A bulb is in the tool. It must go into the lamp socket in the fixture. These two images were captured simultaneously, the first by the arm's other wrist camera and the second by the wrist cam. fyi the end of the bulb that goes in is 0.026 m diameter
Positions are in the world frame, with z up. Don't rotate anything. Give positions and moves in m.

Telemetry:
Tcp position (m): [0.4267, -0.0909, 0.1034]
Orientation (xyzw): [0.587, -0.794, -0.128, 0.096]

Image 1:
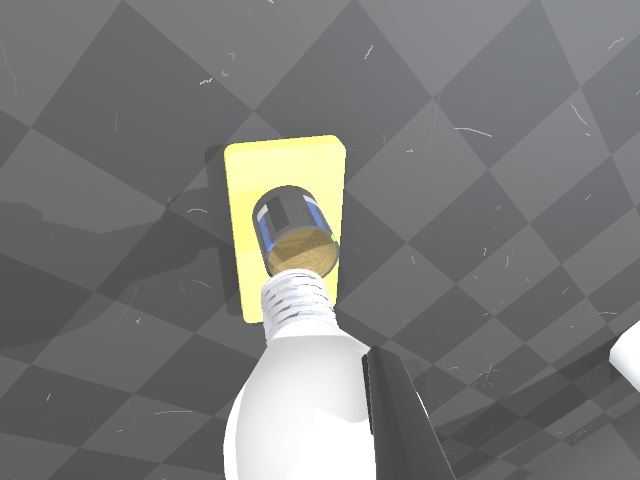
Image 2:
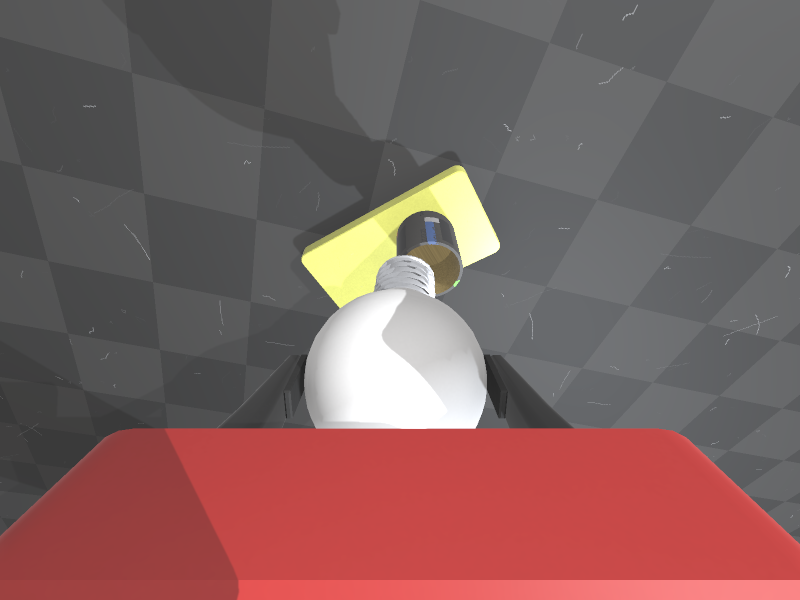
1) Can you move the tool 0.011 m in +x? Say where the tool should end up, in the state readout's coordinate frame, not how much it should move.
[0.4377, -0.0909, 0.1034]
